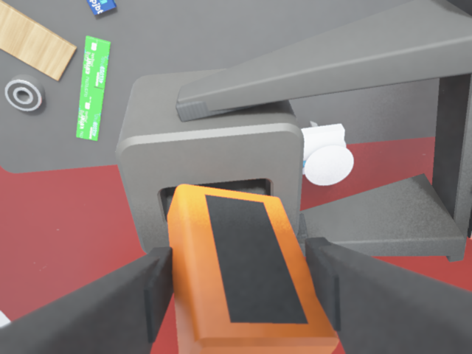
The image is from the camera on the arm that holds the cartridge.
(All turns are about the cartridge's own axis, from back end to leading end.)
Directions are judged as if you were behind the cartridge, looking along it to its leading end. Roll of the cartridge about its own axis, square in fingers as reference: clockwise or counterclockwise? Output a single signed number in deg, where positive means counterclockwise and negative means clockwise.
-22

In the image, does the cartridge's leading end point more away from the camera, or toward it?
Away
